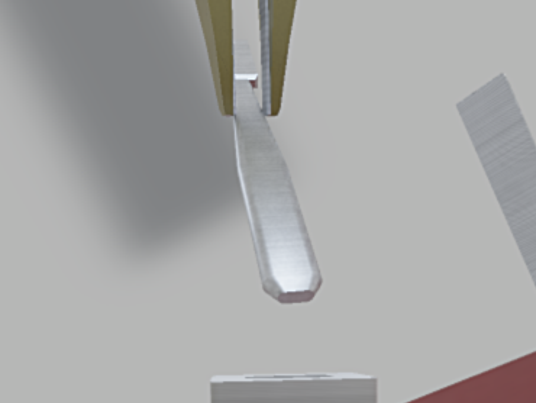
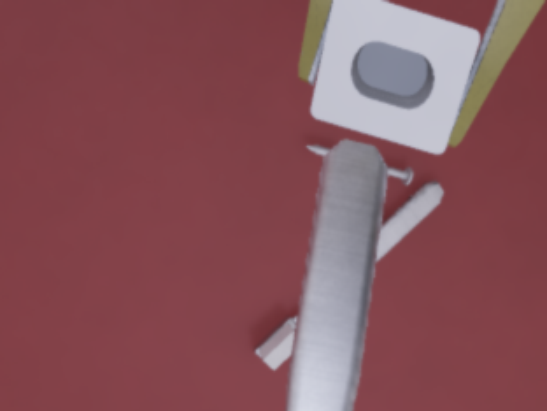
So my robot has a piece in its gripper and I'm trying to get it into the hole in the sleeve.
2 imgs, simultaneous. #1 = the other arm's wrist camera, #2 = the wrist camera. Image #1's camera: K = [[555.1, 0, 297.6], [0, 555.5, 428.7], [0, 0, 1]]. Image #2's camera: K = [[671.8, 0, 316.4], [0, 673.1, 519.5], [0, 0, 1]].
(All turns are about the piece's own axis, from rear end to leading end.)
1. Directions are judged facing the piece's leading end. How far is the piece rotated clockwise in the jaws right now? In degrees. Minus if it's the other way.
-6
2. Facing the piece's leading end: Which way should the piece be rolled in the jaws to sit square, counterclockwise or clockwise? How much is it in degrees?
Clockwise, 6 degrees
